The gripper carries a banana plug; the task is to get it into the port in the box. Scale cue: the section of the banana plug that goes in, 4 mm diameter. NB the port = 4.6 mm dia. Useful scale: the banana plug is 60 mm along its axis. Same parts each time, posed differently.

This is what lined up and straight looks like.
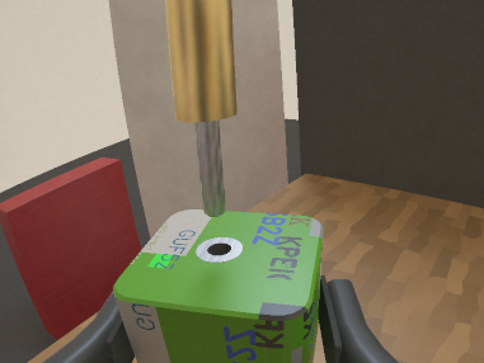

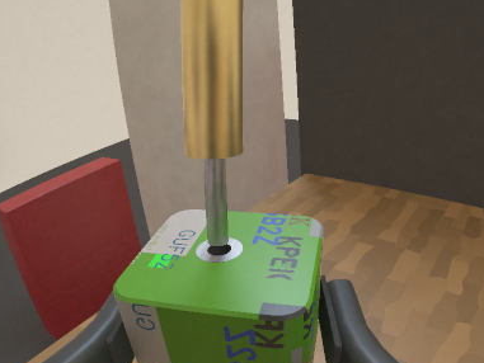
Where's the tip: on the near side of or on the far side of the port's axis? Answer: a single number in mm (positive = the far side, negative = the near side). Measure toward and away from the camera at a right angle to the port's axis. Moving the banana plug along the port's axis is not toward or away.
1.5
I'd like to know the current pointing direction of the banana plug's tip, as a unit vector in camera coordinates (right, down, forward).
[-0.01, 0.89, 0.46]

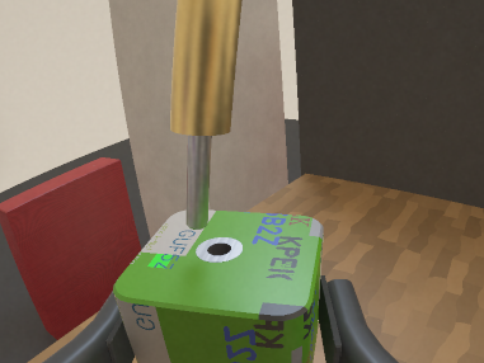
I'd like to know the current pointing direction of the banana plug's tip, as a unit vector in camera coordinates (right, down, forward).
[-0.10, 0.87, 0.48]

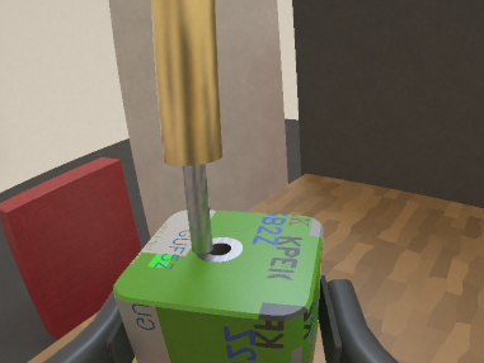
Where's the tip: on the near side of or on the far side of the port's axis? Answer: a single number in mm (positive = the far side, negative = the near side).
-0.5
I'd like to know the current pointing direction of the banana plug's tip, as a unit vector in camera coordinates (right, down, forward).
[0.02, 0.88, 0.47]

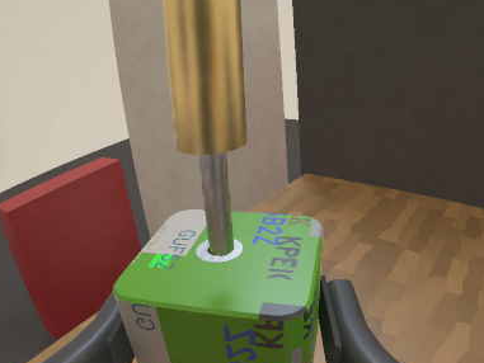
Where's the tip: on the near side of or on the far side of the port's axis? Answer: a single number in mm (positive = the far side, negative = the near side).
-9.4
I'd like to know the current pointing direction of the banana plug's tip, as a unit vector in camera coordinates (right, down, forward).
[0.03, 0.85, 0.53]

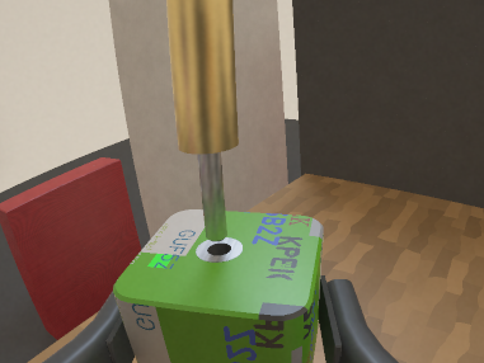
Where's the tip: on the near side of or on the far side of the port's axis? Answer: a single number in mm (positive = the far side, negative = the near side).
0.1
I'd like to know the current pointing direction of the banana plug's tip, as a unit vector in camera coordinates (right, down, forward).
[0.02, 0.85, 0.53]

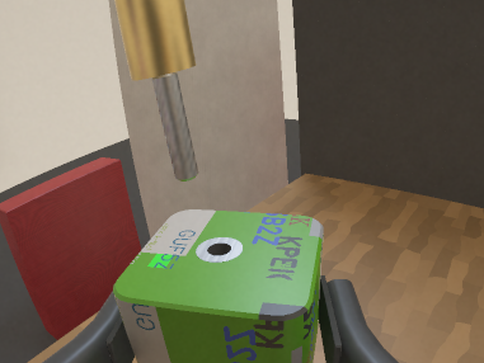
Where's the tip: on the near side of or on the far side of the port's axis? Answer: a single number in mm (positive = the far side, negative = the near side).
-1.7
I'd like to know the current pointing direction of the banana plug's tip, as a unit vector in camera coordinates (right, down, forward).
[0.13, 0.83, 0.54]

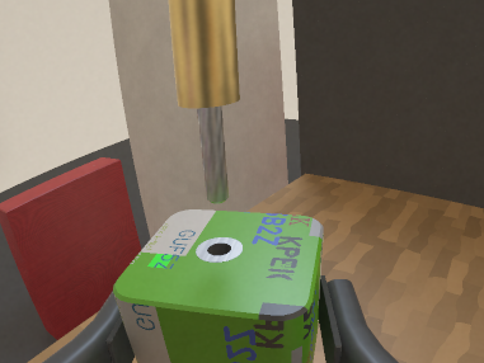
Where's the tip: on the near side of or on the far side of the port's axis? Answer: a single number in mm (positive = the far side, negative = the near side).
0.9
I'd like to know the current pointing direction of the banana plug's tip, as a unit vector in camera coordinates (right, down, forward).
[0.03, 0.84, 0.55]
